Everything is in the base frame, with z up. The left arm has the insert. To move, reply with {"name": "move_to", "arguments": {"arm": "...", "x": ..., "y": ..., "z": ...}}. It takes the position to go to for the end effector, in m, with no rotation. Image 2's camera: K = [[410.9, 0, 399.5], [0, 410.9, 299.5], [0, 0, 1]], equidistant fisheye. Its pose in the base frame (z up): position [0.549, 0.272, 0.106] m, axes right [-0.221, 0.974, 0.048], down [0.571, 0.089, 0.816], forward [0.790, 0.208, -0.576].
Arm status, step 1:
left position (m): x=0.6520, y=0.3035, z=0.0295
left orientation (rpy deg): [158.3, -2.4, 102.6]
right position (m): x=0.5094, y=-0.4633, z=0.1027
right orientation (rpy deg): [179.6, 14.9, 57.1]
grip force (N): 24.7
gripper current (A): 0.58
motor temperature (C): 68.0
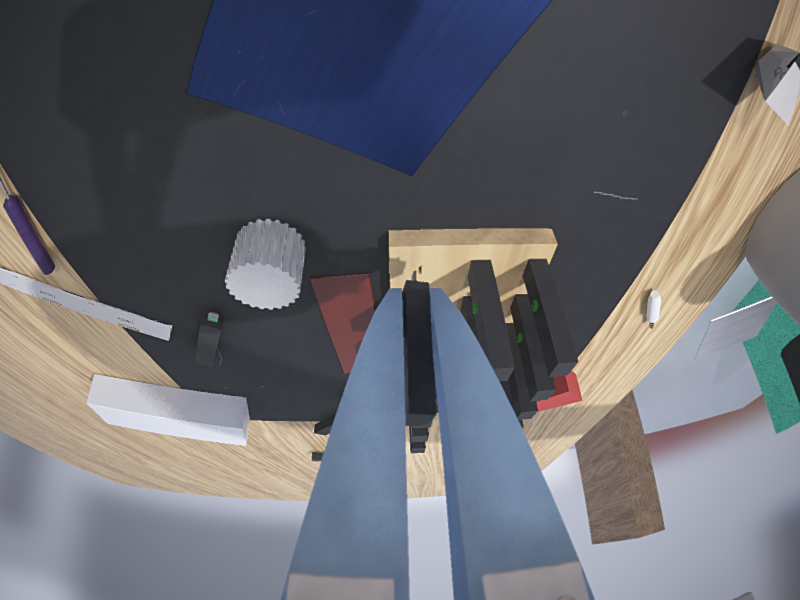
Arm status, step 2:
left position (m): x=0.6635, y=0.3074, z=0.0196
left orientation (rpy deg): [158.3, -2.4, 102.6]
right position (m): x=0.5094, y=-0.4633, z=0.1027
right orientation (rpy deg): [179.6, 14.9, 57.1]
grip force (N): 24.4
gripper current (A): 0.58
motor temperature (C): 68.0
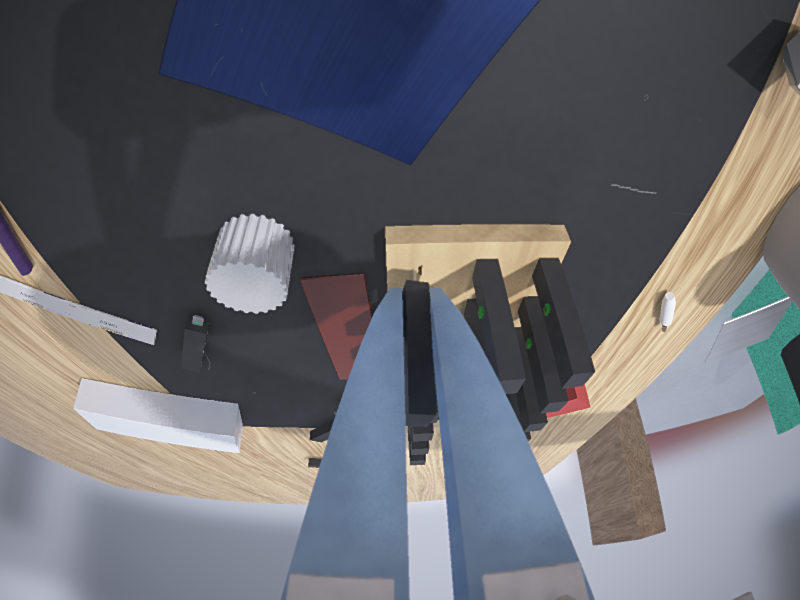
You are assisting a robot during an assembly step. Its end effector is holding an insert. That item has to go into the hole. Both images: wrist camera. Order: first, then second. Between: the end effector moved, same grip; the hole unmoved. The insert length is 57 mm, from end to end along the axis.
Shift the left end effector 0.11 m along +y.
{"name": "move_to", "arguments": {"arm": "left", "x": 0.6635, "y": 0.4174, "z": 0.0196}}
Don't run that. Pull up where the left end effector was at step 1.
x=0.6520, y=0.3035, z=0.0295
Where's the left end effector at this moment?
x=0.6635, y=0.3074, z=0.0196
